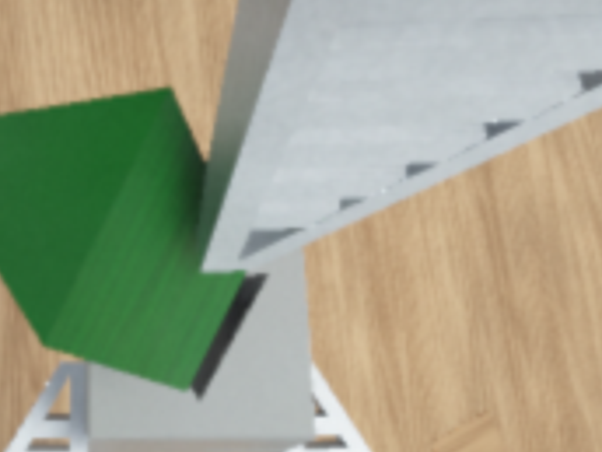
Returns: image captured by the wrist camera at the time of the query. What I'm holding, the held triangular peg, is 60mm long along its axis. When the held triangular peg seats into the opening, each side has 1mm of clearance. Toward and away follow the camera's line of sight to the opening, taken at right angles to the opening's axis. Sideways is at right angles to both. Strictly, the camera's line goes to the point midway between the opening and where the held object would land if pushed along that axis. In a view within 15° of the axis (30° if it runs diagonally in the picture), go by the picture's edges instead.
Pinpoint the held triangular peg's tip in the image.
(181, 310)

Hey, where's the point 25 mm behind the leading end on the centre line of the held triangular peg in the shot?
(143, 277)

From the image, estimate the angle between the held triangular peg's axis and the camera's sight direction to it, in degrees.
12

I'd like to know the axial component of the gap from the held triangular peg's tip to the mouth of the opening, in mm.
13

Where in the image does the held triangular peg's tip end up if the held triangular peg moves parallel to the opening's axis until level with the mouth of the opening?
(172, 333)

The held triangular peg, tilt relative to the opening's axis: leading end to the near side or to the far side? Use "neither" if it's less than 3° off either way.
far side

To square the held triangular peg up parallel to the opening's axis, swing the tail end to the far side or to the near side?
far side

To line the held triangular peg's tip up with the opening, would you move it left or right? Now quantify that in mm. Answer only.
2 mm right

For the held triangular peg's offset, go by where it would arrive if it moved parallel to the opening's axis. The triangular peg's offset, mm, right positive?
-2 mm

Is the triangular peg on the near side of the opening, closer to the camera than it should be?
Yes

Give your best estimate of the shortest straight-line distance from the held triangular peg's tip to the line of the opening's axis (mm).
4
